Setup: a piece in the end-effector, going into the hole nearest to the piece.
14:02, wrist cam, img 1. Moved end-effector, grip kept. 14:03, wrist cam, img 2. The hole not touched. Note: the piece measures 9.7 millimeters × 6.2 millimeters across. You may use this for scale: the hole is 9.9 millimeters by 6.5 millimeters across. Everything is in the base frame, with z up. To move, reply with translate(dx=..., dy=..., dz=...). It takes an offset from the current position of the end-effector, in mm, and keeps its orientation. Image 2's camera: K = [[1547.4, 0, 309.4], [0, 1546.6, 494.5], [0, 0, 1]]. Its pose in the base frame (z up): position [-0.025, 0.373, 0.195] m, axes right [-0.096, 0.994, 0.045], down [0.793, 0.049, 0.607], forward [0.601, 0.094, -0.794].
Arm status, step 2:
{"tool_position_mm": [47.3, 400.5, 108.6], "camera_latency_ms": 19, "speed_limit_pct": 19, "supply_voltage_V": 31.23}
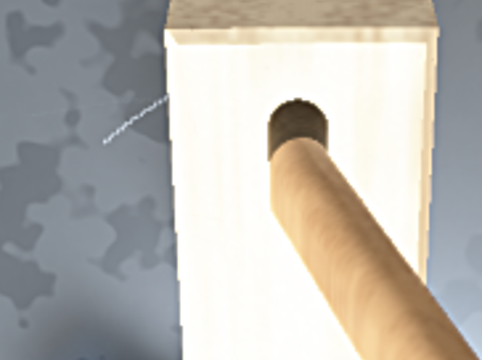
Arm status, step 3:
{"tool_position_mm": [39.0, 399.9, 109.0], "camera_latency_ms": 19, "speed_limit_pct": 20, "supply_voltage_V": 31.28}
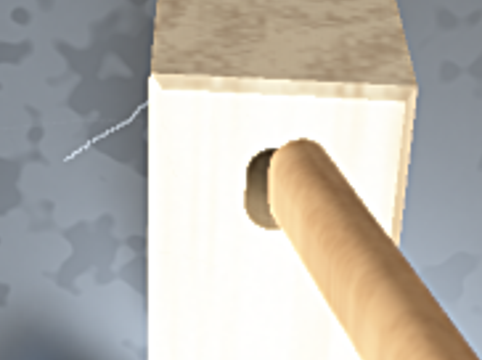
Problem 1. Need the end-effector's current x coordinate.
39.0
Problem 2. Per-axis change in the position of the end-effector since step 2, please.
[-8.3, -0.6, 0.4]
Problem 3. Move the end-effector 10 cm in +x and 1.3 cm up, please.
translate(dx=100.0, dy=0.0, dz=13.0)
